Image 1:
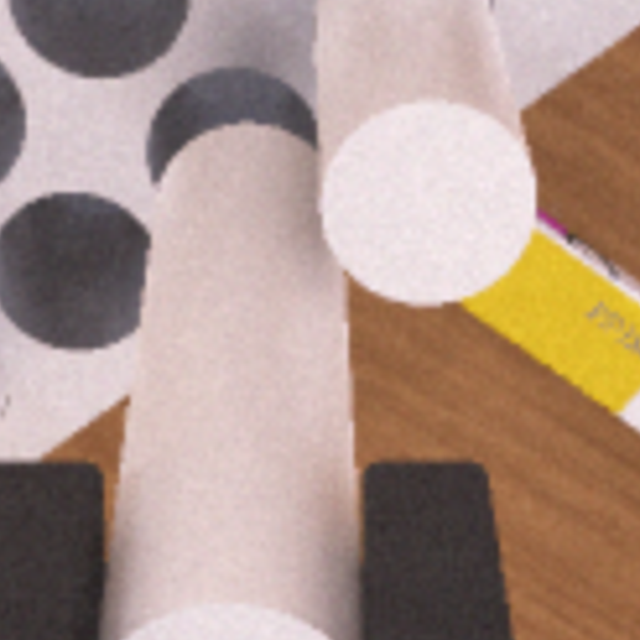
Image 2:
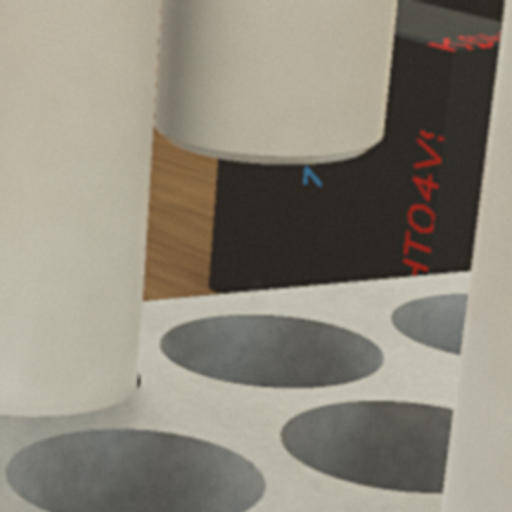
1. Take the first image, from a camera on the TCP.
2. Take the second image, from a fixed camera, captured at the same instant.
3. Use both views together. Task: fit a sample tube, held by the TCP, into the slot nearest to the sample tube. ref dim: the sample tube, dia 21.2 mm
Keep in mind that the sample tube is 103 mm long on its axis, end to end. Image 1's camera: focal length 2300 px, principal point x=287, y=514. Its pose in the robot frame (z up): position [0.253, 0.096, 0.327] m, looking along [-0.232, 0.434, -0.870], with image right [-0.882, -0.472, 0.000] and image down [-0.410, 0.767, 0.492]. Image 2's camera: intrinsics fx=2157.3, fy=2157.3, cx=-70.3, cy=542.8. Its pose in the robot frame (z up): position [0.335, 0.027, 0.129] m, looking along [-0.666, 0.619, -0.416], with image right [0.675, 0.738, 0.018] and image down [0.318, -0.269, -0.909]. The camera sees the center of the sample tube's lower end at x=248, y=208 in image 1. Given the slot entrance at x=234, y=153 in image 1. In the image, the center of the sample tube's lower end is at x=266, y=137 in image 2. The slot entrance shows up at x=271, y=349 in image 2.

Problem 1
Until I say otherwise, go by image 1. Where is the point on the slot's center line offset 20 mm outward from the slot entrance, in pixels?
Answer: x=231, y=214

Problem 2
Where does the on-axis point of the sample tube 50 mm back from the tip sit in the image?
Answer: x=240, y=405

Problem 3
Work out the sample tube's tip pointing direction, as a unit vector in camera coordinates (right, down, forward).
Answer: [0.00, -0.49, 0.87]

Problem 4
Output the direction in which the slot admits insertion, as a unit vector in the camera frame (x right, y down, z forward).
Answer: [0.00, -0.49, 0.87]

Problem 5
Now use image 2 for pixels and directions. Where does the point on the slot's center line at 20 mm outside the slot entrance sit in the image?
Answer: x=289, y=148

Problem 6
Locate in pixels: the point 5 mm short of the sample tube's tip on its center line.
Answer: x=270, y=84

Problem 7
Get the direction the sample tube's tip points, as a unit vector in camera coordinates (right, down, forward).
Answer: [-0.02, 0.91, 0.42]

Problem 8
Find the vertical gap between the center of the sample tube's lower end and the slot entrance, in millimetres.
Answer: 21 mm

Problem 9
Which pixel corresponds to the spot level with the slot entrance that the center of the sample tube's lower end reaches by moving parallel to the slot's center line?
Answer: x=248, y=351

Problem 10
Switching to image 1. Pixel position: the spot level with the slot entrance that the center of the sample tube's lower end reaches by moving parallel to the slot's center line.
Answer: x=251, y=143

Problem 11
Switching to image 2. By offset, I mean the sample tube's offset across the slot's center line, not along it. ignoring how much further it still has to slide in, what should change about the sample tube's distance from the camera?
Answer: make it farther

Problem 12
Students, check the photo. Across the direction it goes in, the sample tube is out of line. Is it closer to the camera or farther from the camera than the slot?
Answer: Closer

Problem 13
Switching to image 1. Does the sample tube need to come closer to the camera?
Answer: No.

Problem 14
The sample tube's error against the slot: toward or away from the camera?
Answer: Toward
